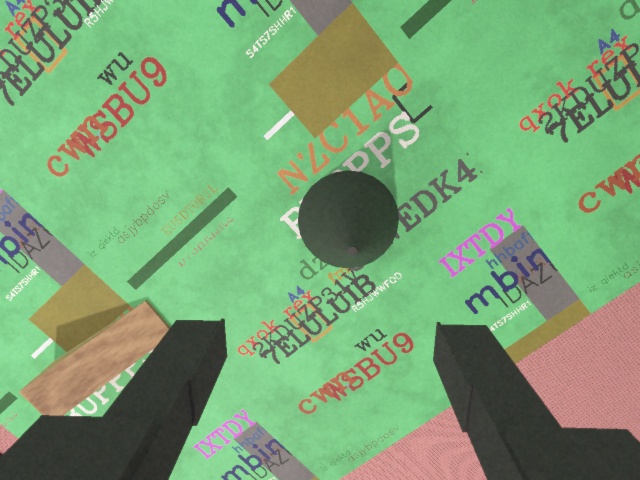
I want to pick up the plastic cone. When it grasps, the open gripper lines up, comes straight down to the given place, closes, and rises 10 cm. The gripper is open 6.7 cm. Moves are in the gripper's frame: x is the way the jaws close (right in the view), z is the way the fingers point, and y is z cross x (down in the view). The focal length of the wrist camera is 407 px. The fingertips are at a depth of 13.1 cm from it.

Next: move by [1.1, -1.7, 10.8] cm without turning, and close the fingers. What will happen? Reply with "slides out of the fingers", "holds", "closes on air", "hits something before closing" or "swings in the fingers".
slides out of the fingers

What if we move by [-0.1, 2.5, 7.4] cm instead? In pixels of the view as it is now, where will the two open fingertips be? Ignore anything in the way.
[264, 306] and [394, 308]

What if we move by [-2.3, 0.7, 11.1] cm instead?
[234, 250] and [347, 251]

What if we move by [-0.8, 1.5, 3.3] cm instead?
[229, 327] and [392, 330]

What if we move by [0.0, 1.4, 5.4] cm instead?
[257, 302] and [403, 305]

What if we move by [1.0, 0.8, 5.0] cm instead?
[276, 296] and [427, 298]

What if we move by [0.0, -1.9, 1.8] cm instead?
[235, 264] and [426, 266]

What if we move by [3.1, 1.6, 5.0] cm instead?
[324, 312] and [474, 314]
